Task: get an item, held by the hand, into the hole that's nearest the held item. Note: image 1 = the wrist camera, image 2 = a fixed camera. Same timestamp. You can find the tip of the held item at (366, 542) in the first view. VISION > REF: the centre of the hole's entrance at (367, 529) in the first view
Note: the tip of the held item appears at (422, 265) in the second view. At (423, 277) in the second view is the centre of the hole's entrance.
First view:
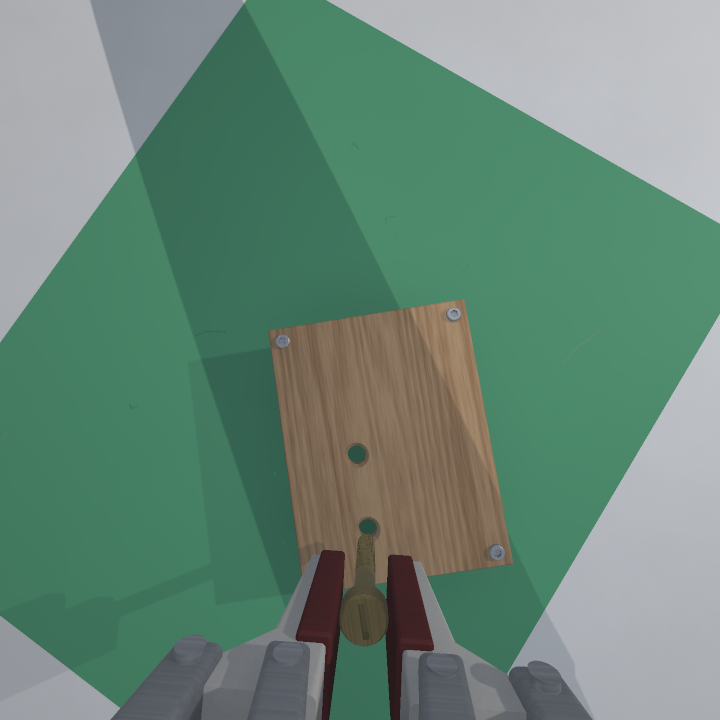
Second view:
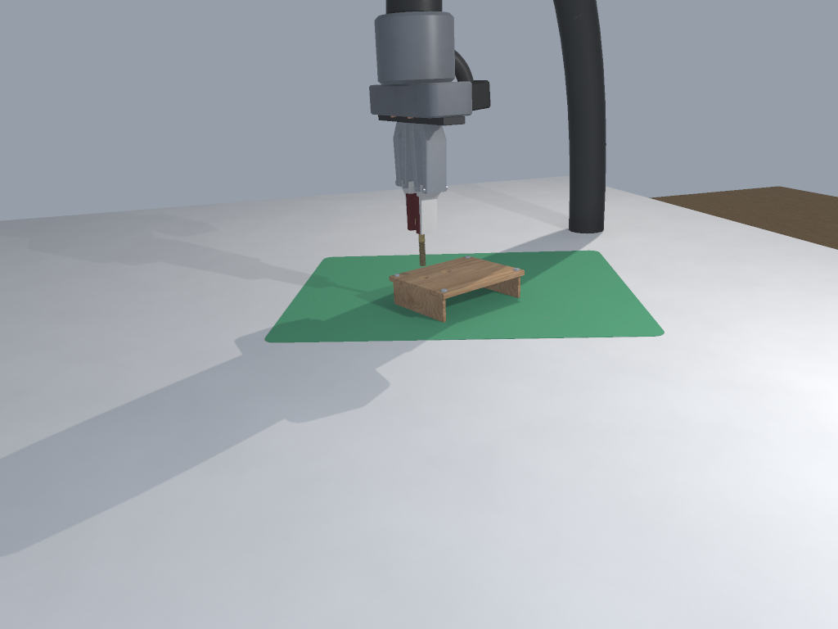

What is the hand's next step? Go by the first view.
It's lined up and straight, so slide it straight in.

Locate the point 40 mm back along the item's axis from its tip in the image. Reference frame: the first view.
(364, 610)

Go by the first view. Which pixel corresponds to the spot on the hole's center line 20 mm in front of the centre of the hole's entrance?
(367, 553)

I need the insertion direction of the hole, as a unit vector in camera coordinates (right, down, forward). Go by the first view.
[0.03, 0.09, 1.00]

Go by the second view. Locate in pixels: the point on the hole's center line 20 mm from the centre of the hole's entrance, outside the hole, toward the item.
(422, 256)

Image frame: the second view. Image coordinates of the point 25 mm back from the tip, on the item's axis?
(421, 239)

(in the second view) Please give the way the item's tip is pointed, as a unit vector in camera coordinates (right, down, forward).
[0.04, 0.94, 0.34]

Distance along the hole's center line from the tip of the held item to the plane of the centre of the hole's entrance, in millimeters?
11.3 mm

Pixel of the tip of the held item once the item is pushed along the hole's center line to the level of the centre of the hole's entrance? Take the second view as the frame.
(423, 277)

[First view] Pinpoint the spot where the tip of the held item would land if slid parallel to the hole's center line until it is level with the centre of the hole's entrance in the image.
(366, 530)
